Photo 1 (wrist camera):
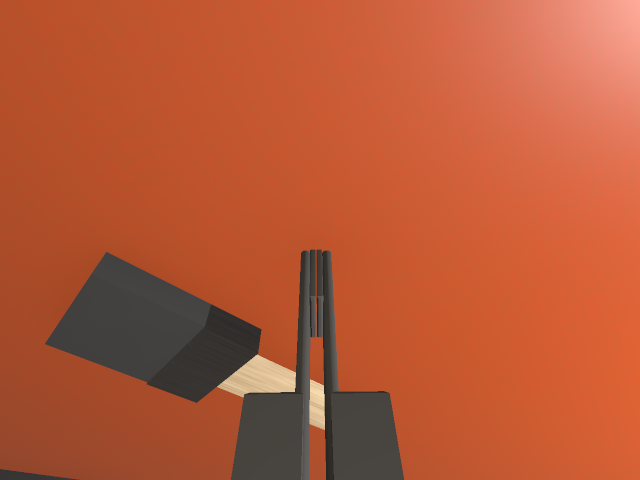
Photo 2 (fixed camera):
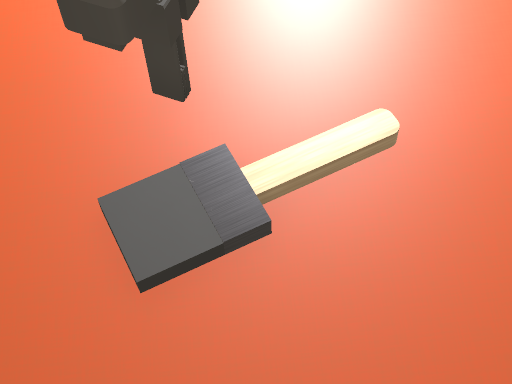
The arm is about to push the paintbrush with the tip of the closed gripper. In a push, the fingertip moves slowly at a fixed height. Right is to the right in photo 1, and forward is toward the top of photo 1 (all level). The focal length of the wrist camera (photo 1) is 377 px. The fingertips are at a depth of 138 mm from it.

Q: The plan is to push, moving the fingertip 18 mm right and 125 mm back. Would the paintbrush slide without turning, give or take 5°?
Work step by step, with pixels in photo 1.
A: The push goes from (316, 269) to (348, 431).
In photo 1, it goes mostly down.
The center of mass is at (213, 360).
The push's line passes right of the center of mass.
Pushing down, right of the center of mass, turns it clockwise.
Answer: No
